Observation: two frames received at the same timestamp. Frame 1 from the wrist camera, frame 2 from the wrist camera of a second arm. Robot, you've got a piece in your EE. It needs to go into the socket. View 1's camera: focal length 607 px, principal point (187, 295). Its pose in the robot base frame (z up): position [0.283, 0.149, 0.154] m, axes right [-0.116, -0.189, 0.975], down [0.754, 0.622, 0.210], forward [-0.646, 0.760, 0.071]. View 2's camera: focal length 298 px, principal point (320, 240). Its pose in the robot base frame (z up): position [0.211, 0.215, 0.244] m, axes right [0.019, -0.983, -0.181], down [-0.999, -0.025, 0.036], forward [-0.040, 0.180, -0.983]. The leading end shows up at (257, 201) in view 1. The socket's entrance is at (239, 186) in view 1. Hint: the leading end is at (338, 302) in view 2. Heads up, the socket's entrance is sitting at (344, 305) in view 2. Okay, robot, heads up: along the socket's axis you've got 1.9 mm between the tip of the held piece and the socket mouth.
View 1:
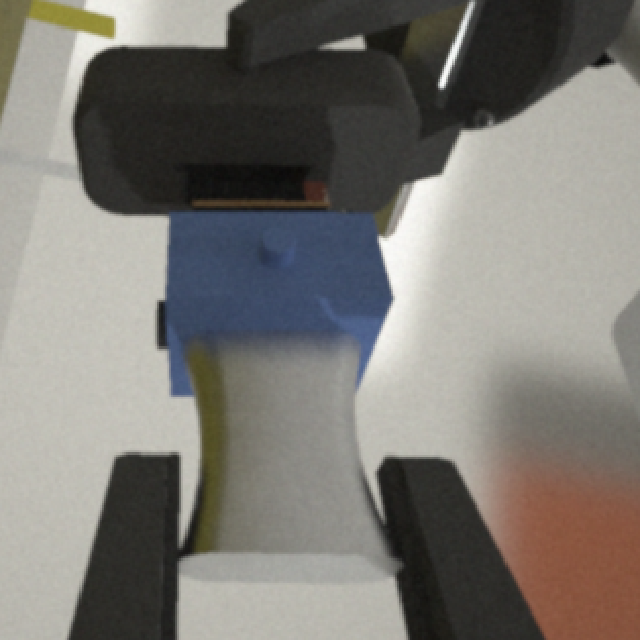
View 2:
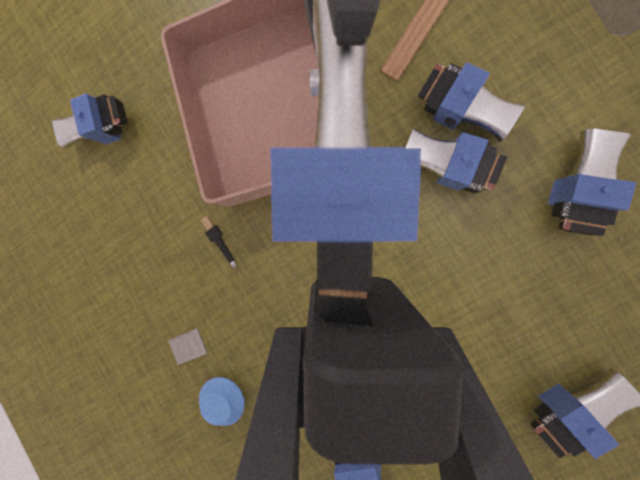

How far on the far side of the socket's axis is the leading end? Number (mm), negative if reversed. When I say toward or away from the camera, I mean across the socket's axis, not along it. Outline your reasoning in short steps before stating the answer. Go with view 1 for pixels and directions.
View 1: leading end at (257, 201), socket at (239, 186)
View 2: leading end at (338, 302), socket at (344, 305)
Let g be the gap along the axis, d the offset away from view 1's camera, and s the offset to the right in view 1
s ≈ 3.1 mm
In view 1 it looks 3.0 mm out along the axis: 0.65 g + 0.76 d - 0.02 s = 3.0
In view 2 it looks 0.6 mm out along the axis: 0.94 g - 0.08 d - 0.34 s = 0.6
Solving: g = 2.0 mm, d = 2.4 mm
So: +2.4
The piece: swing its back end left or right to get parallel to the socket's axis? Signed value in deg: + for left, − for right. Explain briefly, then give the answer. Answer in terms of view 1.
Leading end at (257, 201)
50 mm back along its center line: (277, 443)
If it were straight, that would be at (277, 443)
The difference has a component of 0.0 px right
At about 7.26 px/mm, that's 0.0 / 7.26 = 0.0 mm
Its back end leans asin(0.0 / 50) = 0° that way
So: 0
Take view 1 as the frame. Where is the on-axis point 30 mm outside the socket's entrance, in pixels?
(247, 310)
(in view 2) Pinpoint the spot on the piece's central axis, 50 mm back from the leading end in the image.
(339, 90)
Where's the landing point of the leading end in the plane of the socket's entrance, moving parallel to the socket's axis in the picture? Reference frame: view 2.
(338, 310)
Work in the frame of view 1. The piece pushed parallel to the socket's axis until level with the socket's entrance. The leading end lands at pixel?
(256, 194)
